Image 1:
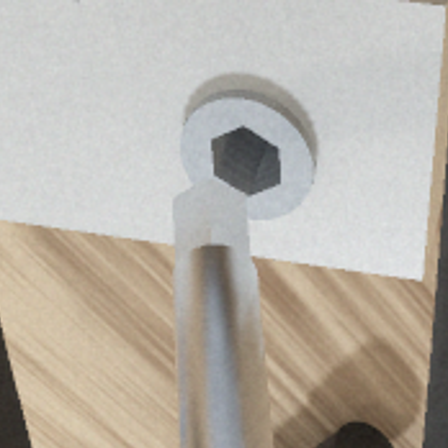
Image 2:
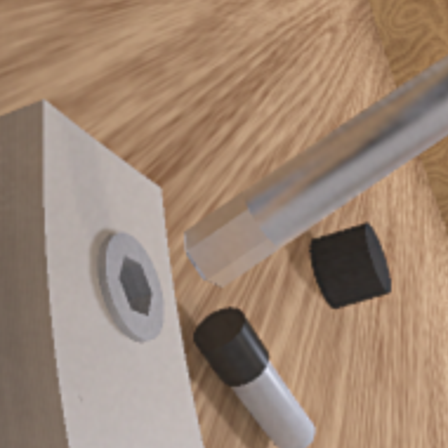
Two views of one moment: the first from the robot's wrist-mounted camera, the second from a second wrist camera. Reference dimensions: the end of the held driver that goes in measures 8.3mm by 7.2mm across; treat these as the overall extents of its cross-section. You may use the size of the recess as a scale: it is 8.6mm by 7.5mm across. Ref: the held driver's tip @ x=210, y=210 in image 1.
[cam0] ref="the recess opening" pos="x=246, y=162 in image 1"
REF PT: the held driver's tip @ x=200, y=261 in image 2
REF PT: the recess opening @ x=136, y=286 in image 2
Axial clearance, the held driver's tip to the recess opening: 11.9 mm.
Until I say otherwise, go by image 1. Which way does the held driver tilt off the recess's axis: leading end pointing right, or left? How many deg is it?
Left, 15.9 degrees
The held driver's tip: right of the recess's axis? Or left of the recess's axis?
Left
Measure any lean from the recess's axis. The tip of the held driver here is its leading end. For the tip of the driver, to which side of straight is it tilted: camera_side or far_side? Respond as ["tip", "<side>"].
["tip", "far_side"]
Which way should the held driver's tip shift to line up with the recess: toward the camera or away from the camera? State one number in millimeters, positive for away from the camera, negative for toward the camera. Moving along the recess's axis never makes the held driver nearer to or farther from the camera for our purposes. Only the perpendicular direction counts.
3.0
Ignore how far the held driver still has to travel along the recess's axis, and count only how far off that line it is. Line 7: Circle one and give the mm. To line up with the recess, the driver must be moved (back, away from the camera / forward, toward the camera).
Back, away from the camera, 3.0 mm
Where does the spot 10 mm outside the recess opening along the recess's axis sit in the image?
x=222, y=226
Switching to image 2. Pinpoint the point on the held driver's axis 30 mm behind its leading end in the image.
x=394, y=130
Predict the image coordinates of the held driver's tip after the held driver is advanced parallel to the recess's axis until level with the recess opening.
x=123, y=283
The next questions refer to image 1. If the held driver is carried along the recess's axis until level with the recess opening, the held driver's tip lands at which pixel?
x=239, y=132
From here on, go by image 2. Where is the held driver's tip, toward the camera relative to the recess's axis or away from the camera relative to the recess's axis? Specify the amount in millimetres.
Toward, 3.4 mm
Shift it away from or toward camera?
Away
